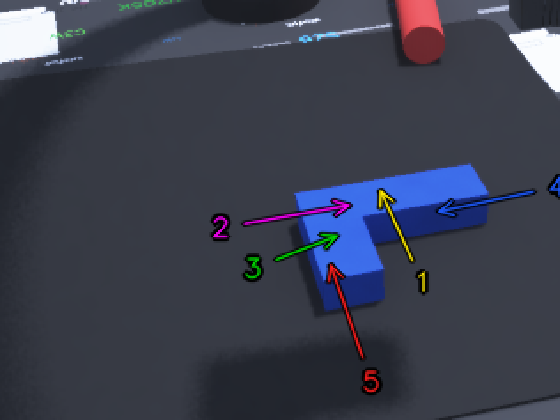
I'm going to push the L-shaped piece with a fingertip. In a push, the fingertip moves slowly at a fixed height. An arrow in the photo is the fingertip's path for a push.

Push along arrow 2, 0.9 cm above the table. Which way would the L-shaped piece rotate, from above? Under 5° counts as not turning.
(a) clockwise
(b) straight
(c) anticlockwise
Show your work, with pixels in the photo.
The push goes from [244, 223] to [348, 205].
In the photo, it goes mostly right.
The center of mass is at [378, 224].
The push's line passes above the center of mass.
Pushing right, above the center of mass, turns it clockwise.
Answer: a
